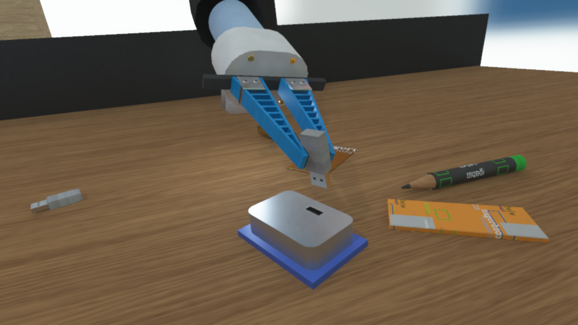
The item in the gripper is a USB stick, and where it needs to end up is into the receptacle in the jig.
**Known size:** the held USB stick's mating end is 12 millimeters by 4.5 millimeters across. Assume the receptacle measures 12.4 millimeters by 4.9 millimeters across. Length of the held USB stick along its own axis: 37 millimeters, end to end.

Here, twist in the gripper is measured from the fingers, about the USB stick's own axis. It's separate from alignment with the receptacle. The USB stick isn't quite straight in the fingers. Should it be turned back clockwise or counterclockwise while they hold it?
It should be turned back clockwise, 26 degrees.

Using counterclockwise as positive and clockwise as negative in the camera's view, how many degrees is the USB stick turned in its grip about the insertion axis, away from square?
+26°

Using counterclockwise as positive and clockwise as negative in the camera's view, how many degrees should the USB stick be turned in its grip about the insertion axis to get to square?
-26°

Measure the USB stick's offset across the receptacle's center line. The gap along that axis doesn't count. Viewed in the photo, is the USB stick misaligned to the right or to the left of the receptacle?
Right

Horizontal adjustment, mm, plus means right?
-5.0 mm

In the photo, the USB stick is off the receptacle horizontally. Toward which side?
The right side

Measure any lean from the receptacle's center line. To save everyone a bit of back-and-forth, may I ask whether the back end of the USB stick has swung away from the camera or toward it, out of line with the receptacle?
Toward

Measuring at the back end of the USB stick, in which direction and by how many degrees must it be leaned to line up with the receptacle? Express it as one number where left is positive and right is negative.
-7°
